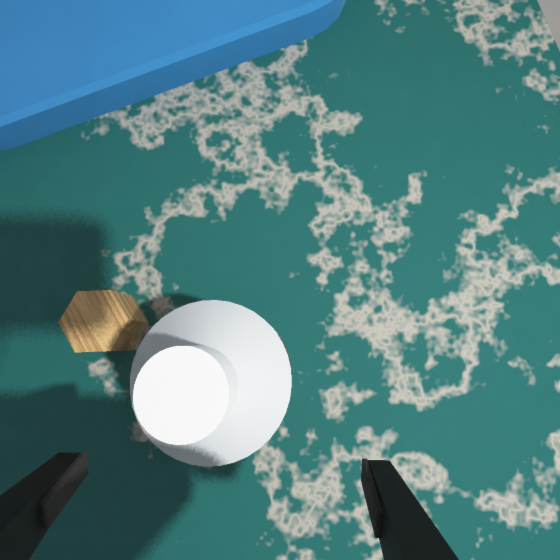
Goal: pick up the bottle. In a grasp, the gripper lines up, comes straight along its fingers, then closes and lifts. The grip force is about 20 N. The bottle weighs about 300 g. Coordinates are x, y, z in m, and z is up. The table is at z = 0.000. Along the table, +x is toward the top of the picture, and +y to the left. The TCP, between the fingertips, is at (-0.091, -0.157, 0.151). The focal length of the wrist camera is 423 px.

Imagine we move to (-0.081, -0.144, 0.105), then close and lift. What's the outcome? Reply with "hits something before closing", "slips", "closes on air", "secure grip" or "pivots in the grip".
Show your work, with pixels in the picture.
Open fingertips: (109, 405) and (308, 410)
Their height above the table: 0.105 m
Way in: clear.
The fingers overlap it by 0.025 m from their tips.
Width at the pads: 0.062 m
Once gripped, the pads press on it about 15° from head-on.
Weight: about 300 g
Center of mass: (226, 373)
The pads can hold that.
Answer: secure grip

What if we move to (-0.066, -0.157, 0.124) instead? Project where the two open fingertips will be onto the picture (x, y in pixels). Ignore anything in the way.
(126, 371) and (346, 376)

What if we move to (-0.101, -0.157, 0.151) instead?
(85, 496) and (362, 504)
